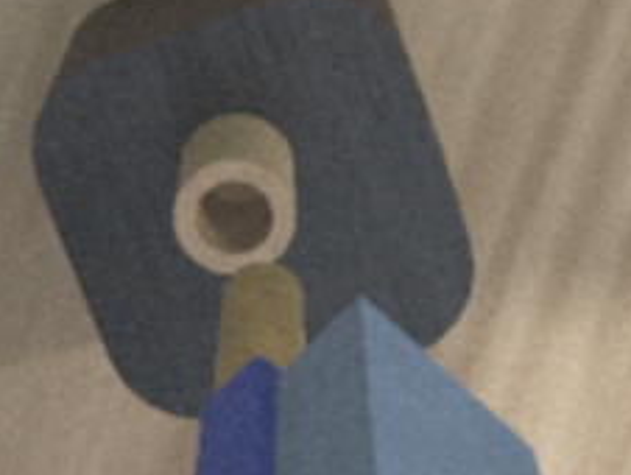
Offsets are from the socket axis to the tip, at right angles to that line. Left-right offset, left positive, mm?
-2.5 mm

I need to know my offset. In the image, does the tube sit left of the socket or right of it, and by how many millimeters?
Right of it, 2.5 mm

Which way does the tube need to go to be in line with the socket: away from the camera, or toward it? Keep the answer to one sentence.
It needs to go toward the camera.

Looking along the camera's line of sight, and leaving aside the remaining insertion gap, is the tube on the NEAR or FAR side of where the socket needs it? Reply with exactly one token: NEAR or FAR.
FAR
